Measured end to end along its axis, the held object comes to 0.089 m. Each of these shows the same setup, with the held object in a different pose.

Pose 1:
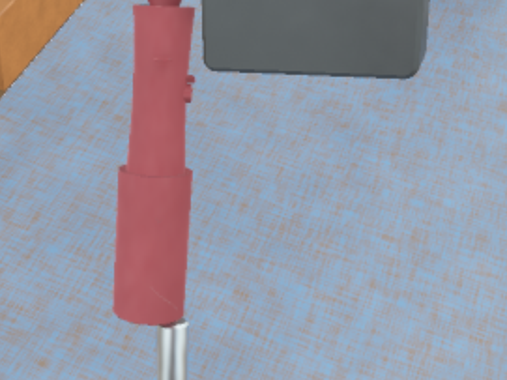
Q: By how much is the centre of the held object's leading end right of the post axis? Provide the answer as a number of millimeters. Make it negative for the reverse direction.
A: -4.0
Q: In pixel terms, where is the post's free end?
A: (172, 320)

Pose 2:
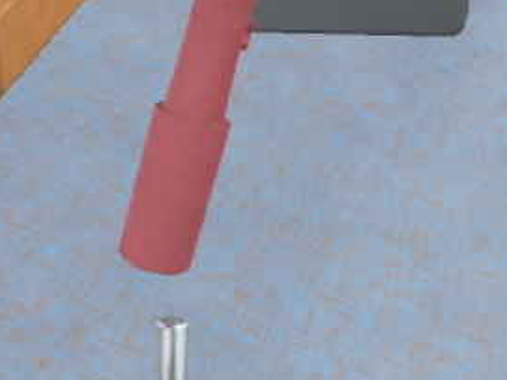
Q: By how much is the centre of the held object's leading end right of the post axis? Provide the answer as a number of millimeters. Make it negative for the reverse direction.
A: -3.1
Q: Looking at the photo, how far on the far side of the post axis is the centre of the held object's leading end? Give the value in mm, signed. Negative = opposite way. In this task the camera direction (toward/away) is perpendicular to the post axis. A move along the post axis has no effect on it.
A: -4.0
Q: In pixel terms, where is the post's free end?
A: (172, 320)

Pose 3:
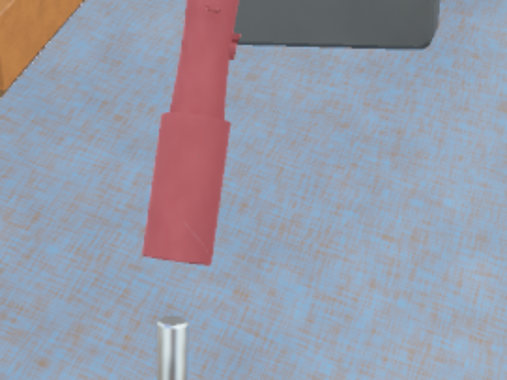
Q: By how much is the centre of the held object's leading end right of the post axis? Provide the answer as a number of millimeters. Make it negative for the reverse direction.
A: 0.5
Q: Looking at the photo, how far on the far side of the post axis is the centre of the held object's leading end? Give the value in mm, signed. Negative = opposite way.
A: 4.0
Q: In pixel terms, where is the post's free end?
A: (172, 320)

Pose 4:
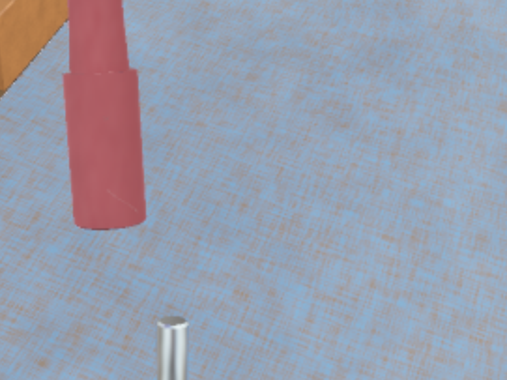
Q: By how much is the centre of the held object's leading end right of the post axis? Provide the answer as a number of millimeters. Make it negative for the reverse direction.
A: -10.0
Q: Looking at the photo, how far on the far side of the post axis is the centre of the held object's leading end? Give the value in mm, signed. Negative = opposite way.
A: 0.4
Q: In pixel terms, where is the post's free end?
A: (172, 320)

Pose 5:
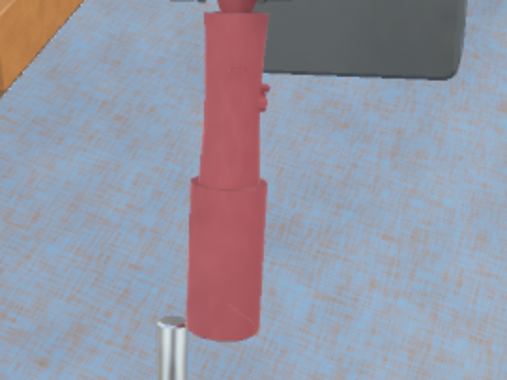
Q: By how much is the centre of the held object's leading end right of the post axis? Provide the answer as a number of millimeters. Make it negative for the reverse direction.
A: 7.9
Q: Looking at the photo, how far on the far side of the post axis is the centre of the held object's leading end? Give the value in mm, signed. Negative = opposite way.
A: -3.3
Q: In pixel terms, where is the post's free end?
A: (172, 320)

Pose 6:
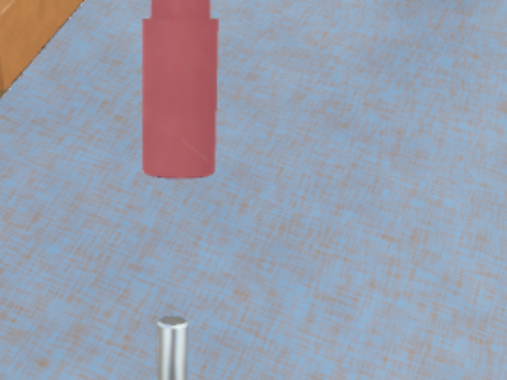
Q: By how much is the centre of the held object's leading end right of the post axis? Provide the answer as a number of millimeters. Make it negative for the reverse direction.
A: 0.6
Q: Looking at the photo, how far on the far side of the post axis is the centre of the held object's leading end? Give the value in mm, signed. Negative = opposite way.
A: 1.7
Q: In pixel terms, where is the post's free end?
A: (172, 320)

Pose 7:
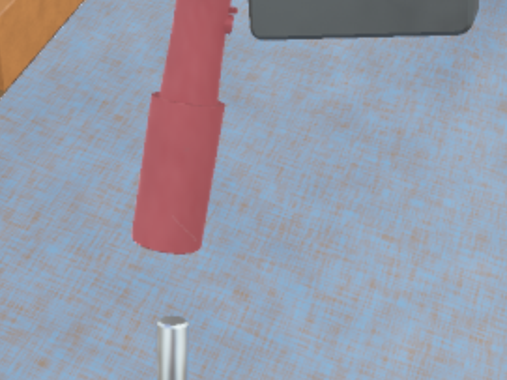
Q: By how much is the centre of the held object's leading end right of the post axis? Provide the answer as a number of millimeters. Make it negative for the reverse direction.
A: -1.2
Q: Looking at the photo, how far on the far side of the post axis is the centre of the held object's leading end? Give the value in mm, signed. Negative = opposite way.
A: 3.1
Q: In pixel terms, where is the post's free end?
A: (172, 320)

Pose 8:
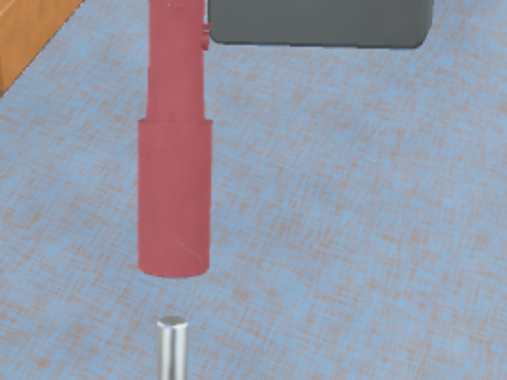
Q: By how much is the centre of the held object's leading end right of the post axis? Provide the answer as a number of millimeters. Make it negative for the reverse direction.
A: 0.0
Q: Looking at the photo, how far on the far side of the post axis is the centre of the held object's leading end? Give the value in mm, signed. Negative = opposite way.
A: 0.0
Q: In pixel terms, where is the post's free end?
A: (172, 320)
